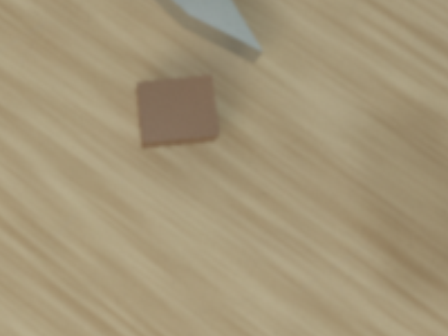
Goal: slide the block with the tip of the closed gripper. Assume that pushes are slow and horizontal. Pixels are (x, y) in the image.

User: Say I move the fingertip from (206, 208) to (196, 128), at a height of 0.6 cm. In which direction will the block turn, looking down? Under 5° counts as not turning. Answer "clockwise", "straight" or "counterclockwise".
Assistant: counterclockwise
